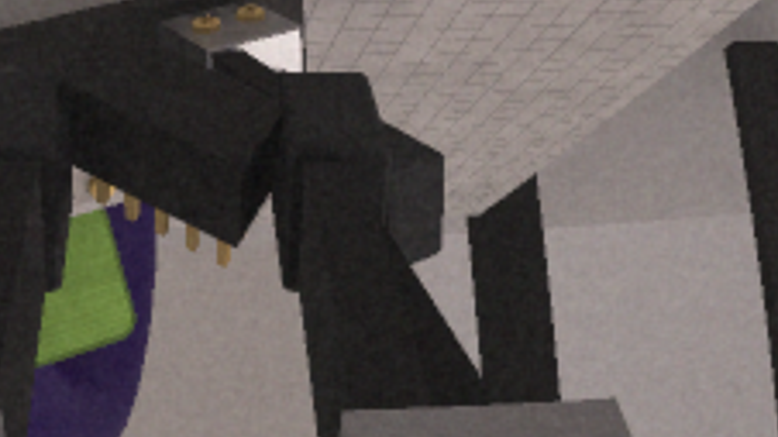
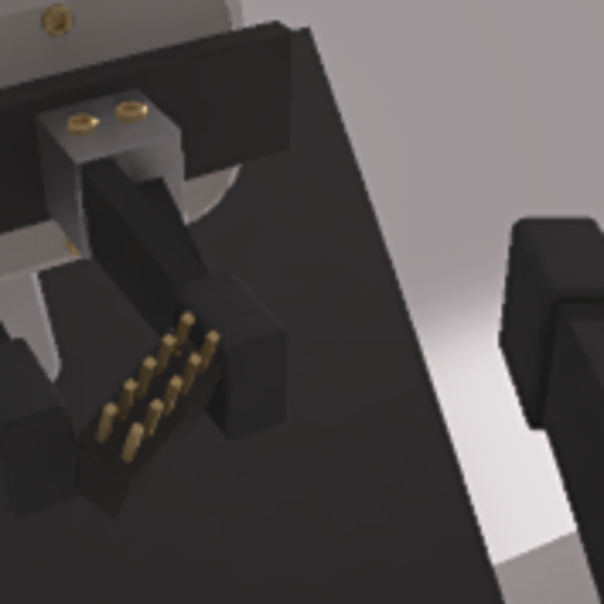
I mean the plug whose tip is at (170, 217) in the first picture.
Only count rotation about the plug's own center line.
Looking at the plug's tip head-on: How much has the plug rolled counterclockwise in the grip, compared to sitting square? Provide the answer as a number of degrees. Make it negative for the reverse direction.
30

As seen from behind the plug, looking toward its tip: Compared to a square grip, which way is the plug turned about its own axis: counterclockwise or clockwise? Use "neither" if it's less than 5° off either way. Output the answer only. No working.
Clockwise

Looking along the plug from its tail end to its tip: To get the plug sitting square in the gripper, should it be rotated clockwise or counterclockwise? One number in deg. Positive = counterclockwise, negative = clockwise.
30

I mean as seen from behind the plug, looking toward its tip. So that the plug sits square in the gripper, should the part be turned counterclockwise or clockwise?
Counterclockwise
